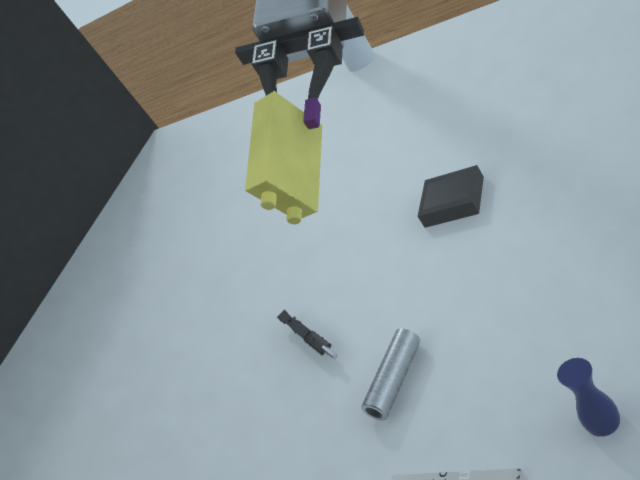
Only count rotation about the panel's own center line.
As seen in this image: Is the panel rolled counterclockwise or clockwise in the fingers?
counterclockwise
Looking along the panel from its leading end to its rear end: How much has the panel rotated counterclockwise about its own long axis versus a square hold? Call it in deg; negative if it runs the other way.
20.4
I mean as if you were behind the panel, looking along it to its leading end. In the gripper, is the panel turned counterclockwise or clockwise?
clockwise
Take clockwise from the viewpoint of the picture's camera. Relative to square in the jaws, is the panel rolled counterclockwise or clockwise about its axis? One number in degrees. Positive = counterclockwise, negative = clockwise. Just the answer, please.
20.4
